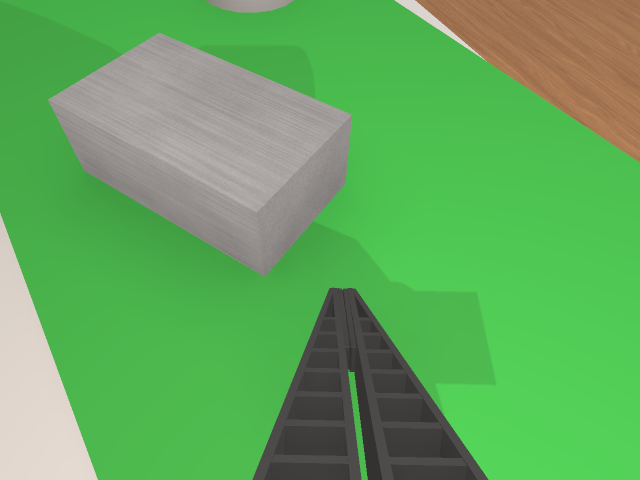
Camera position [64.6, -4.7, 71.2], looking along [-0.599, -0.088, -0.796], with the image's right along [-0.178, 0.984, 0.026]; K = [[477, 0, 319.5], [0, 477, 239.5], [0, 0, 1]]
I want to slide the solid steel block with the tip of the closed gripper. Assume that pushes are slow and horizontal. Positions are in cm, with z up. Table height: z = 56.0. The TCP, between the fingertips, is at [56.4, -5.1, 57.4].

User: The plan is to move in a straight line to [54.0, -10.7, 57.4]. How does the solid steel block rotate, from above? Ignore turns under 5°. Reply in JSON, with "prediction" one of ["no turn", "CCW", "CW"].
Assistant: {"prediction": "CW"}

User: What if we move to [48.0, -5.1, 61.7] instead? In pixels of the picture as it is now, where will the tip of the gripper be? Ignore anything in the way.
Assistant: [383, 45]

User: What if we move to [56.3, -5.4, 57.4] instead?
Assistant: [333, 294]

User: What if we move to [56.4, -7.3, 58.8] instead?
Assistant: [273, 263]
